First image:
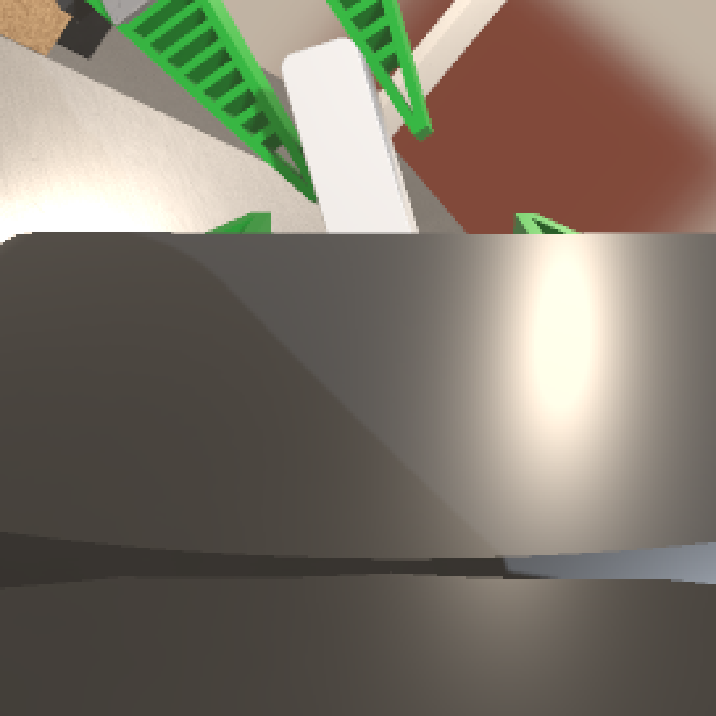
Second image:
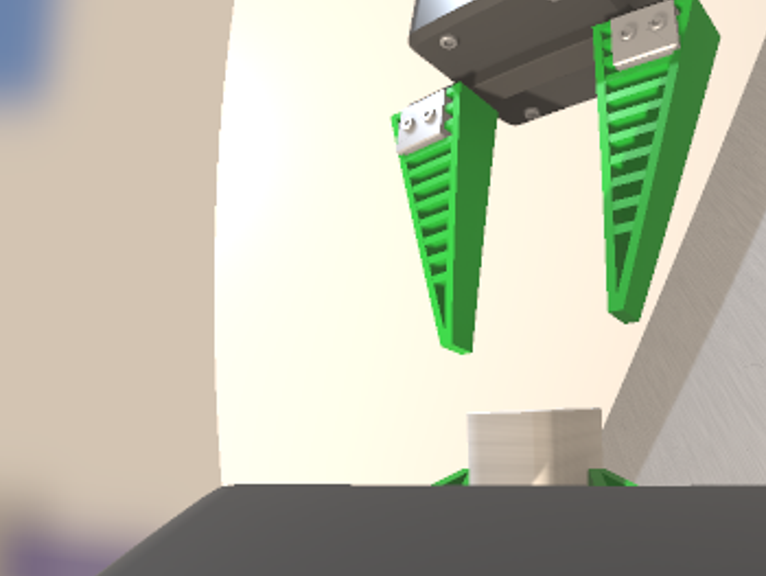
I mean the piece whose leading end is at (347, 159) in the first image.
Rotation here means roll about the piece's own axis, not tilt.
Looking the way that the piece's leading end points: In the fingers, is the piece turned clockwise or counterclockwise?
Counterclockwise
